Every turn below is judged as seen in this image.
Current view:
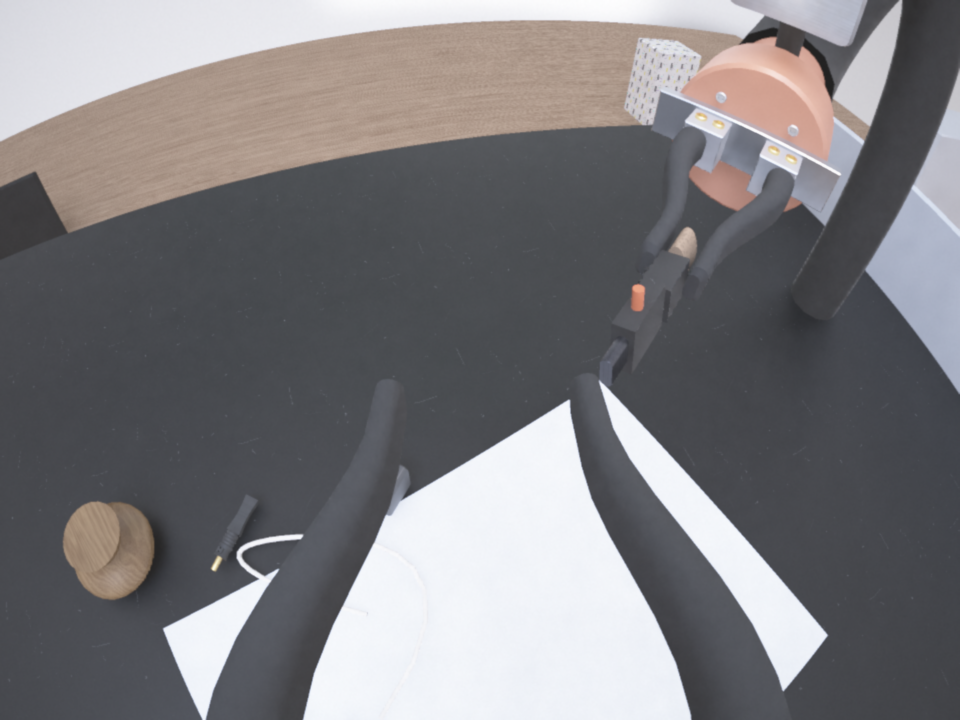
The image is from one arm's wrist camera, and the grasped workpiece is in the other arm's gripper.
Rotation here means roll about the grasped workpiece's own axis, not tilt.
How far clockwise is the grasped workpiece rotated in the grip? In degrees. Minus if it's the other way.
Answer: -12
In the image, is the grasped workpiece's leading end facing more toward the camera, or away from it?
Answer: toward
